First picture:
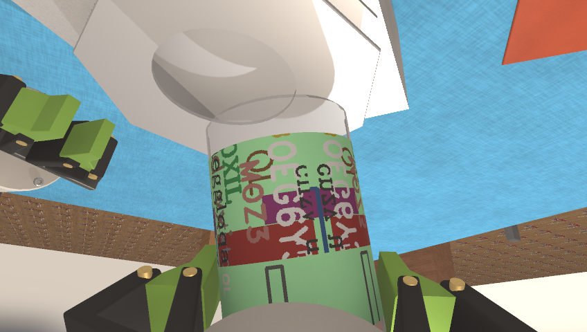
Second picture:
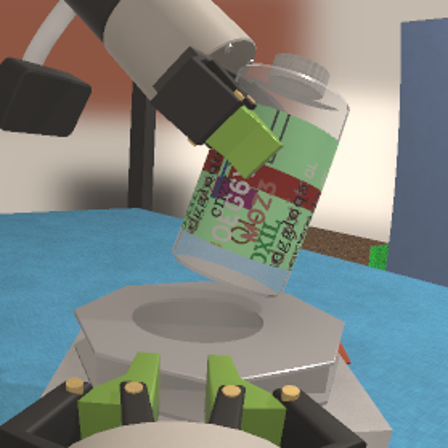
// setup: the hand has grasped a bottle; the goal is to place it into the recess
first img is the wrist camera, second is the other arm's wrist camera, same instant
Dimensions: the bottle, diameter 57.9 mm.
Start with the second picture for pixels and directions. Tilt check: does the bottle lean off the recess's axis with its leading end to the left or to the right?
left
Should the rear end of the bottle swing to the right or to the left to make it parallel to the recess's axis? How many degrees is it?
17° left
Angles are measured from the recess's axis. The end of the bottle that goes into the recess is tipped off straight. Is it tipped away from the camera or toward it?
toward
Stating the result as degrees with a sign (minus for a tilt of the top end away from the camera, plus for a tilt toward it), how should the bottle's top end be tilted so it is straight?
+5°
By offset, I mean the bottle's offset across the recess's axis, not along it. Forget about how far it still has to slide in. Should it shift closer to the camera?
Yes
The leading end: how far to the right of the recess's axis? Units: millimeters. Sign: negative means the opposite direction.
+11.9
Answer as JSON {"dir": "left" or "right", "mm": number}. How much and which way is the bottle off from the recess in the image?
{"dir": "right", "mm": 11.9}
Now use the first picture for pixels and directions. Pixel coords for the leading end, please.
(276, 122)
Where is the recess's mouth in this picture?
(225, 85)
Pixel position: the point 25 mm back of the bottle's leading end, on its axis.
(284, 181)
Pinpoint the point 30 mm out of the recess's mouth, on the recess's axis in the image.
(215, 145)
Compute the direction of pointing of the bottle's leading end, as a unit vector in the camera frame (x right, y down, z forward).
[-0.14, -0.97, 0.22]
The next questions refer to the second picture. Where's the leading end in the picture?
(226, 275)
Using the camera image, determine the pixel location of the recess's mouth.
(197, 317)
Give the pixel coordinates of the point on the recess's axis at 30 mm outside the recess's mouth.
(201, 253)
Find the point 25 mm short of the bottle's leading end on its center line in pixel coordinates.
(244, 227)
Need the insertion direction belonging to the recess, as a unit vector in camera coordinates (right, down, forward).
[-0.05, 0.98, 0.19]
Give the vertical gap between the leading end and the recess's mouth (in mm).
15.8
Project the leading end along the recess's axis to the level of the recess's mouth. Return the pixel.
(223, 305)
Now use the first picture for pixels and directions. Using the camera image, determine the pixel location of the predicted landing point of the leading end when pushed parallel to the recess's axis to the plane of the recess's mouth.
(278, 92)
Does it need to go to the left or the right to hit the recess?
left
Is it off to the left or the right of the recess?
right
